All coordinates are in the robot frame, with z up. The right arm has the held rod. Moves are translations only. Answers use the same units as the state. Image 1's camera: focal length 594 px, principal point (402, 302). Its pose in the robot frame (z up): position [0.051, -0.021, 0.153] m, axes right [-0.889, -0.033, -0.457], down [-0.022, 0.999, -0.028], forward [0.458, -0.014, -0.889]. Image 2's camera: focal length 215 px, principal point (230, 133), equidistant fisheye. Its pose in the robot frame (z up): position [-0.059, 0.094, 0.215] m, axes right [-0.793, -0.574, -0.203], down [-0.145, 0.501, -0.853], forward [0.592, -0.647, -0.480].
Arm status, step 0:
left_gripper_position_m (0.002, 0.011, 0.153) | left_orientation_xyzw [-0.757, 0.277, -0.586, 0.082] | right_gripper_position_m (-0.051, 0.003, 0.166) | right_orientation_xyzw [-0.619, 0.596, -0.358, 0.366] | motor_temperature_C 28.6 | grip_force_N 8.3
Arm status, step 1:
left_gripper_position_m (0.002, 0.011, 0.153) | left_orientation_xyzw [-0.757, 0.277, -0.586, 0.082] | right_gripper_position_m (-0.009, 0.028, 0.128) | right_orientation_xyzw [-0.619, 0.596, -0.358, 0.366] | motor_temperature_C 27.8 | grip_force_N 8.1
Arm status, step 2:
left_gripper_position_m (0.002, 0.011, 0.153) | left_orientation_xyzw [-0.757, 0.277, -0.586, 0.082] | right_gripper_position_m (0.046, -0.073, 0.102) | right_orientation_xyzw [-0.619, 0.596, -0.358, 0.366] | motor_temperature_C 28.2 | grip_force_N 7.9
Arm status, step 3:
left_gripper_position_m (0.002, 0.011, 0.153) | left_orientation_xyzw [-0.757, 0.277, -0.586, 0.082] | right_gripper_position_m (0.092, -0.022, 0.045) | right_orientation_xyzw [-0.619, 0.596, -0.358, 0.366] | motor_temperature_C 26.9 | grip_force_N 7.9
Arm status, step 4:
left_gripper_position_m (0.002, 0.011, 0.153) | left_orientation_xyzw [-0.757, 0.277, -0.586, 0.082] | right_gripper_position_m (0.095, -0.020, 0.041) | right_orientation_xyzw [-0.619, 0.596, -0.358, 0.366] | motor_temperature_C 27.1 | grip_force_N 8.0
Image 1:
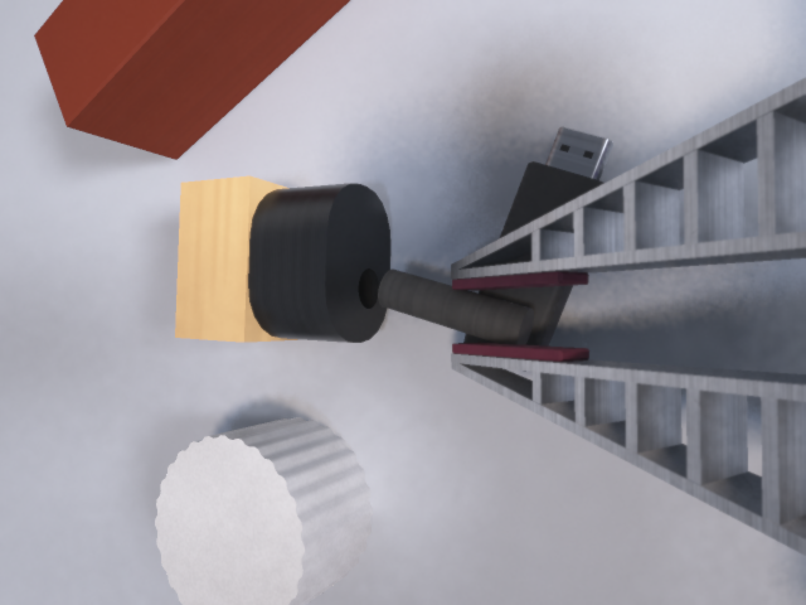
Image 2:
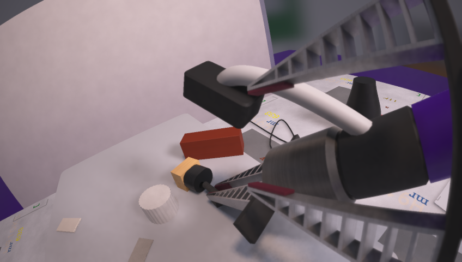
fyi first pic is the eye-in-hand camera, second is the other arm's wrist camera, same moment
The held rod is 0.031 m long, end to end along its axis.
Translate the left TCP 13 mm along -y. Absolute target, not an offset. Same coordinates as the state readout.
(0.002, -0.002, 0.153)
